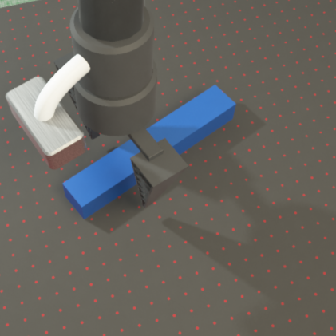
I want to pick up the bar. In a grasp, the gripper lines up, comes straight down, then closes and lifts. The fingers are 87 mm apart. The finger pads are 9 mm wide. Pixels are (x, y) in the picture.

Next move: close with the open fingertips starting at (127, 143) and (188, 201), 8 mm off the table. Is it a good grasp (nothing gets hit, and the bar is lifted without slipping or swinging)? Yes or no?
Yes
